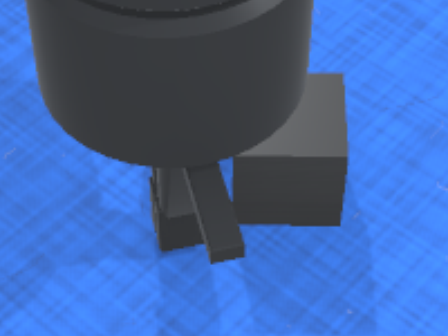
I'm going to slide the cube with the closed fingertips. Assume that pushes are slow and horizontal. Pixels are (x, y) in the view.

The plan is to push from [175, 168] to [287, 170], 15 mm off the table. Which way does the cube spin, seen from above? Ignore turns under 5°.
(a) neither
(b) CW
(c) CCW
c
